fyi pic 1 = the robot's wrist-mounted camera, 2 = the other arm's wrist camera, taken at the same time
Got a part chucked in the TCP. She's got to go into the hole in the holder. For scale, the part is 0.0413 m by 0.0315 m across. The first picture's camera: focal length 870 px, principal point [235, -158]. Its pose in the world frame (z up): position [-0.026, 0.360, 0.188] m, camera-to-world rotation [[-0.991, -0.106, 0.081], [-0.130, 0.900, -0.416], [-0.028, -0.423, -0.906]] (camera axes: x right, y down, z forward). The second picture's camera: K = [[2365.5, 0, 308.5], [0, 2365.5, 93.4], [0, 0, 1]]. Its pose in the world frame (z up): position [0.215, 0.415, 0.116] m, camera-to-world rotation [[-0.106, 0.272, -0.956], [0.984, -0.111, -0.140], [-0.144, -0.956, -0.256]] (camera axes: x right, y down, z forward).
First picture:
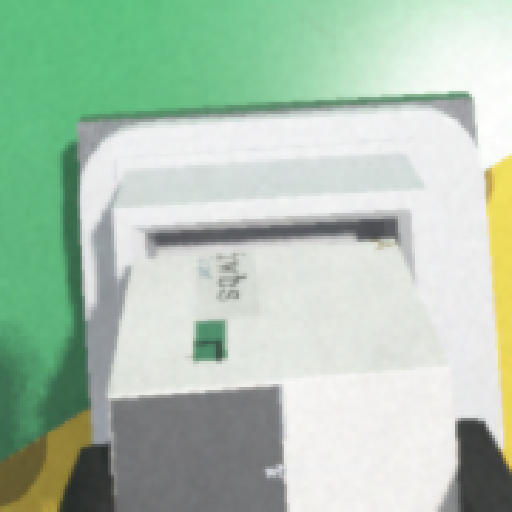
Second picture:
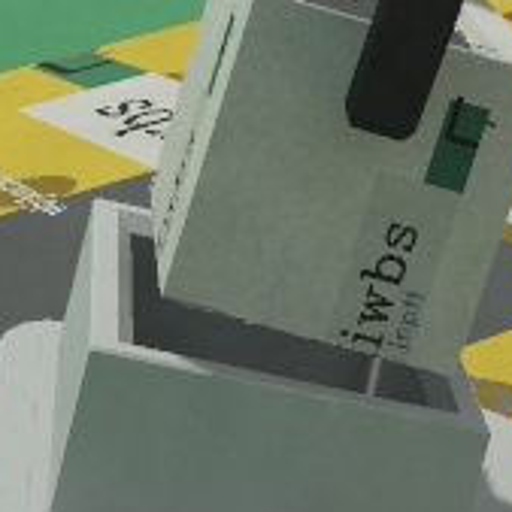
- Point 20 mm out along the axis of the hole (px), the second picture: [321, 135]
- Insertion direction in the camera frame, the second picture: [-0.25, 0.94, 0.22]
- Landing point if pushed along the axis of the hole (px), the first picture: [270, 334]
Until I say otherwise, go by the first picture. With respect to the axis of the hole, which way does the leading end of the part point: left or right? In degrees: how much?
1° left
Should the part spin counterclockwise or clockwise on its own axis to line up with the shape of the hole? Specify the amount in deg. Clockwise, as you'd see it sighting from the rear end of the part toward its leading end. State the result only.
0°
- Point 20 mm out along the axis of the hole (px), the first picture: [284, 405]
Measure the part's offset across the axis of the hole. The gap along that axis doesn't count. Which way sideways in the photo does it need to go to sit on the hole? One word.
right
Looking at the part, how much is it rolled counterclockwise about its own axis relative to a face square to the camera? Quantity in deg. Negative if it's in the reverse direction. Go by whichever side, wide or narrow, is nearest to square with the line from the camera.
-2
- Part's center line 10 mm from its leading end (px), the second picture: [317, 194]
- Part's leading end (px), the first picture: [271, 347]
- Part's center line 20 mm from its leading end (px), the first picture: [280, 434]
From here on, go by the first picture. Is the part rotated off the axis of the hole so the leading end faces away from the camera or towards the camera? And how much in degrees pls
3° towards
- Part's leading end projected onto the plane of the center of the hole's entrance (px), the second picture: [282, 309]
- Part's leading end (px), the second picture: [290, 278]
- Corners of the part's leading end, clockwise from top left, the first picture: [133, 259], [394, 237], [407, 434], [147, 457]
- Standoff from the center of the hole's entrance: 0.0037 m
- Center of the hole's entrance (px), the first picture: [278, 330]
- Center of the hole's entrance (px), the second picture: [276, 304]
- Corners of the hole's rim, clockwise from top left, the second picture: [134, 217], [393, 274], [440, 403], [137, 339]
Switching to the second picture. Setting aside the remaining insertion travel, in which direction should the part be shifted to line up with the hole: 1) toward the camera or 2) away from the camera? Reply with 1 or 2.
2
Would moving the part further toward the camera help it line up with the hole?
No
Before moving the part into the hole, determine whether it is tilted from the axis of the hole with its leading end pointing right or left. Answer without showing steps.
Left
